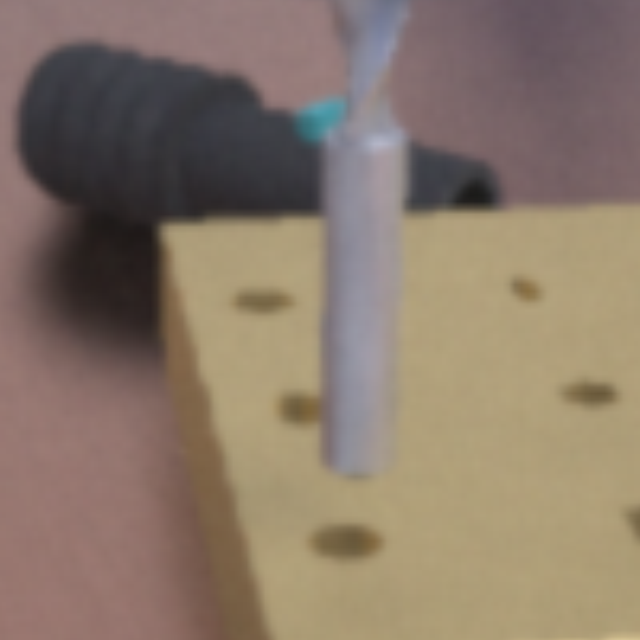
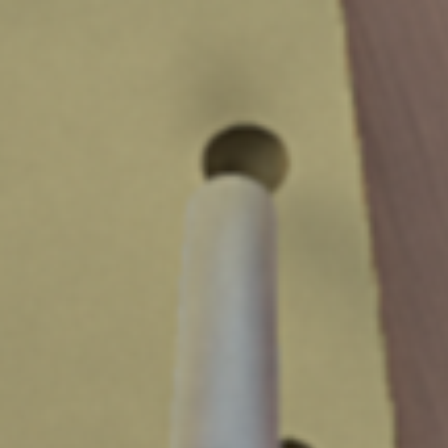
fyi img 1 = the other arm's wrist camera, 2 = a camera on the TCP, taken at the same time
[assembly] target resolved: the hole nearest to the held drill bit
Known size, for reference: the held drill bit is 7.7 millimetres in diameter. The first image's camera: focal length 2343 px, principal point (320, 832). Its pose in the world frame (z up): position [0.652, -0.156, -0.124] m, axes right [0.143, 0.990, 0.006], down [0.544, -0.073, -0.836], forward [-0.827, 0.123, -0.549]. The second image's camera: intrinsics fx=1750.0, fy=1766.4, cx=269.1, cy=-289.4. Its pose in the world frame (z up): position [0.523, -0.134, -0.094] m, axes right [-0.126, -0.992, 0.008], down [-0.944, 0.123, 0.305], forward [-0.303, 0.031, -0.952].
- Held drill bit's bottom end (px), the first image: (358, 467)
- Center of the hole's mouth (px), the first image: (345, 541)
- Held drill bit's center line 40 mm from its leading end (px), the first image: (366, 55)
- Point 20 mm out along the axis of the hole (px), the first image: (348, 356)
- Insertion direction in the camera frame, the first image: [-0.01, 0.84, 0.55]
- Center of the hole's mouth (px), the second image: (245, 162)
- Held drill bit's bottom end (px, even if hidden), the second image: (231, 209)
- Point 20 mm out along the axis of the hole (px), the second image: (244, 304)
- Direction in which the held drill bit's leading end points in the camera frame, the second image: [0.00, -0.34, 0.94]
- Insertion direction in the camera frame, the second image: [-0.01, -0.30, 0.95]
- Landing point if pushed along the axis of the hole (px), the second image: (232, 153)
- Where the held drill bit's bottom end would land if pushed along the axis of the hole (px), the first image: (357, 546)
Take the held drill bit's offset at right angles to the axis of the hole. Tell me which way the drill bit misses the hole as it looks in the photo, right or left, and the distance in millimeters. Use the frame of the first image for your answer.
Right, 1.2 millimeters
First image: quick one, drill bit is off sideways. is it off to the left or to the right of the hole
to the right
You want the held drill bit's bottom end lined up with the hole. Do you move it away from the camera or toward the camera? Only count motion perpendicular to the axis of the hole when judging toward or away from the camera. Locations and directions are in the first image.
Away
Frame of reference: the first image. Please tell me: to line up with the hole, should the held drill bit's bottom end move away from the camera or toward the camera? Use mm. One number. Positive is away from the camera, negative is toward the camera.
1.0
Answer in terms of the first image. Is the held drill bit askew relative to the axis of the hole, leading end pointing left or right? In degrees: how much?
Left, 0.2°
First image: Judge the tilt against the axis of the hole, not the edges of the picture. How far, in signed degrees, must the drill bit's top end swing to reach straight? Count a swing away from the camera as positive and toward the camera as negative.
-2.2°
